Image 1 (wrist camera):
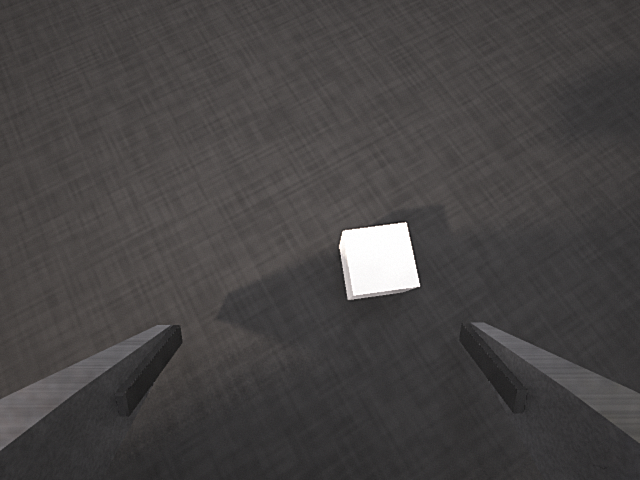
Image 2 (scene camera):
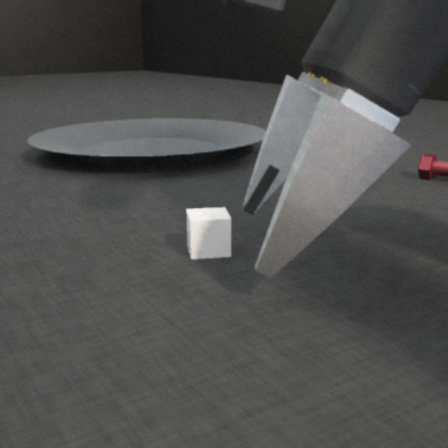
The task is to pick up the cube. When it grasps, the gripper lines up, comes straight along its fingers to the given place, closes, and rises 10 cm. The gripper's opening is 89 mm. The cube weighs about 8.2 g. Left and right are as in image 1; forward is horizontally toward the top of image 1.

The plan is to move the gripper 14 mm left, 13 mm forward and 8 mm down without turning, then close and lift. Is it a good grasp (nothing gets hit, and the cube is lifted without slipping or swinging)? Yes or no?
No
